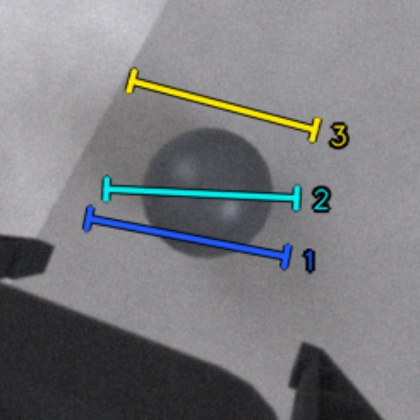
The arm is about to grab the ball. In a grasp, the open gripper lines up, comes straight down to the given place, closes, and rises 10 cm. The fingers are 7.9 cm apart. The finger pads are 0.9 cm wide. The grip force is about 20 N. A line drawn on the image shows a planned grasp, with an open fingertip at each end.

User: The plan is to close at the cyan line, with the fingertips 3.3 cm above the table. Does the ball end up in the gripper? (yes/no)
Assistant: yes
